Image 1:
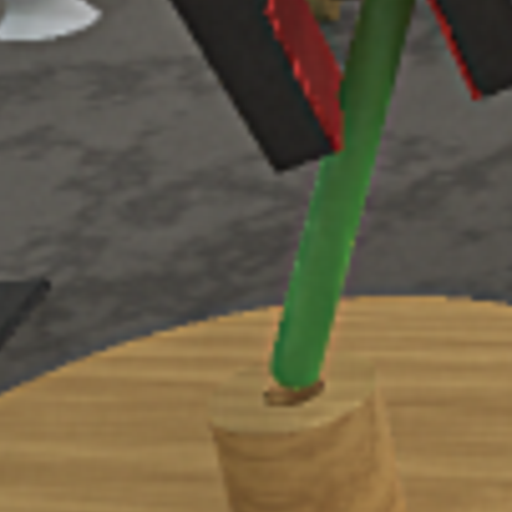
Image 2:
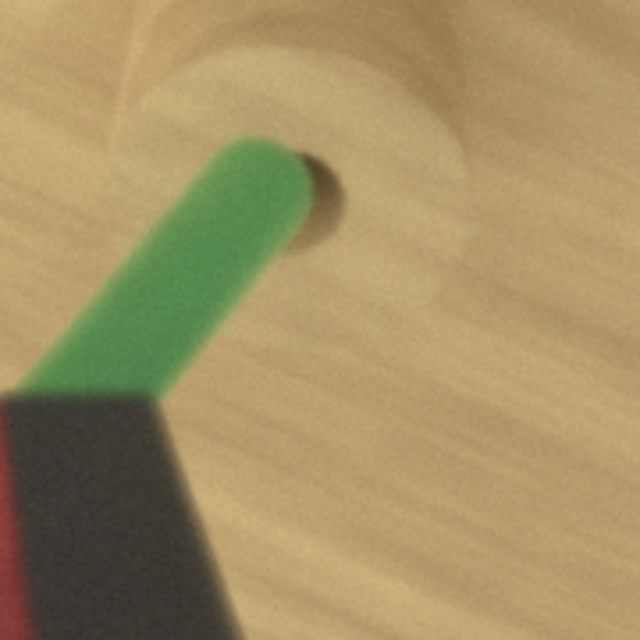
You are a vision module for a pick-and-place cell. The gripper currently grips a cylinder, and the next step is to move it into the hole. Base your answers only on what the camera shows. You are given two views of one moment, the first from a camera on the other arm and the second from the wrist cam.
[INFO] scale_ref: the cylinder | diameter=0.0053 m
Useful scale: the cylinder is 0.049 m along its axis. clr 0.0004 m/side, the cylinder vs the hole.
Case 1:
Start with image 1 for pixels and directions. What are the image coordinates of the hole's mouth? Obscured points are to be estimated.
(293, 391)

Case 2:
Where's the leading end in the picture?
(290, 387)

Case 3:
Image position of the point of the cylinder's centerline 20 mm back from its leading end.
(336, 207)

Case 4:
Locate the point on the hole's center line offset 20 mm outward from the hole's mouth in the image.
(255, 220)

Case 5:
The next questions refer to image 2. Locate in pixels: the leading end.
(280, 161)

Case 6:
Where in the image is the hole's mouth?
(283, 202)

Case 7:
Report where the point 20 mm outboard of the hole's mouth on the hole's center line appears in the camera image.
(263, 462)

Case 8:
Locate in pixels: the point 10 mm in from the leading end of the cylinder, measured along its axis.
(180, 283)

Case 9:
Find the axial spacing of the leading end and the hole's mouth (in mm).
2.5

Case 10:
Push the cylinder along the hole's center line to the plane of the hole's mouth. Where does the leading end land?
(282, 133)

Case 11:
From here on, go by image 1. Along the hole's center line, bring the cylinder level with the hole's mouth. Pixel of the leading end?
(294, 409)

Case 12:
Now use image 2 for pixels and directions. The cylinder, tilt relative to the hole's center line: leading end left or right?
Right

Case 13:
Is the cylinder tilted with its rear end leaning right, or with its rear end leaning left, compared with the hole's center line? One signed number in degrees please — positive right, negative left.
-23

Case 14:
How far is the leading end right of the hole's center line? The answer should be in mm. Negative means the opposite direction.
-0.3

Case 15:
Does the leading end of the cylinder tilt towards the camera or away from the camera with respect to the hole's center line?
Towards

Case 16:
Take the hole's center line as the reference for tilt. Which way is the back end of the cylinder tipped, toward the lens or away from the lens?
Away from the lens

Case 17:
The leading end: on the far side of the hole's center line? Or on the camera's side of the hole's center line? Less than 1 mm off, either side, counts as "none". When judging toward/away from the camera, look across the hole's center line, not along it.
Camera's side

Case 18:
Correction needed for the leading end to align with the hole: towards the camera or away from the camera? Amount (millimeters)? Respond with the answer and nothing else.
4.0 mm away
